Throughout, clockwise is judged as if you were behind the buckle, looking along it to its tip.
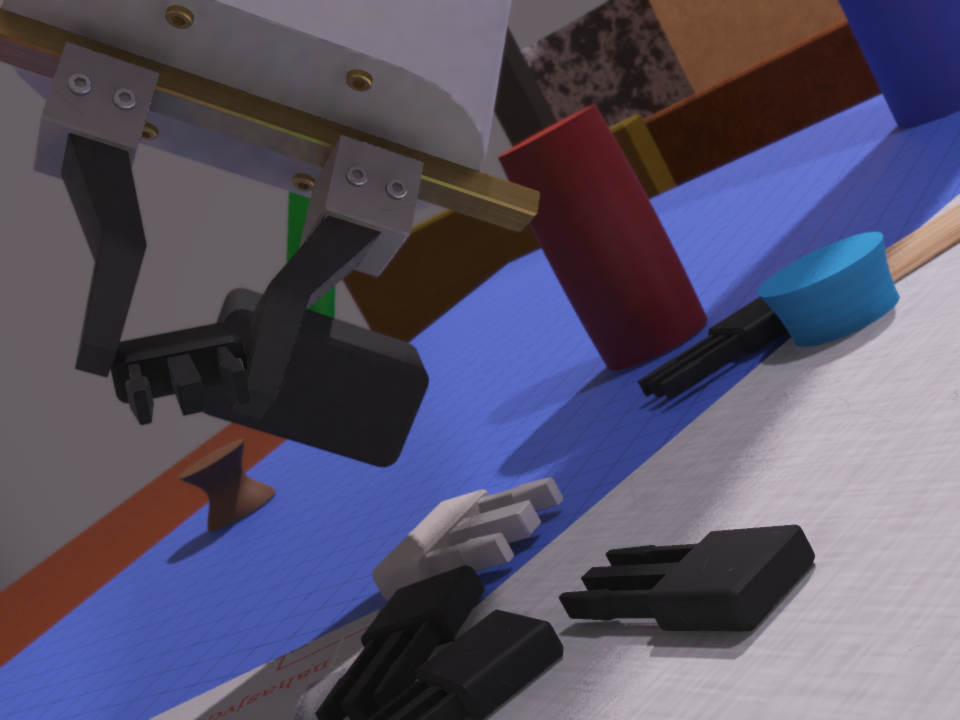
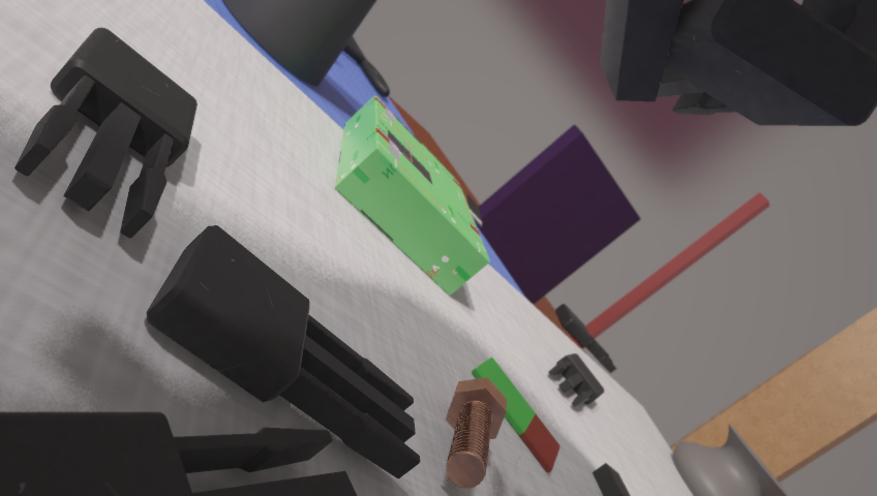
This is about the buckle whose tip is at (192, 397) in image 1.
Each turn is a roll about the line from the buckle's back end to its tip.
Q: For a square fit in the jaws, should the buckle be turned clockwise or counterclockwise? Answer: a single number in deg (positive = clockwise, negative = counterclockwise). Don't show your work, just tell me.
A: -27
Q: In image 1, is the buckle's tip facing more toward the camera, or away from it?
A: toward
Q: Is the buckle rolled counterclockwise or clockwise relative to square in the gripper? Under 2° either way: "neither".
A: clockwise
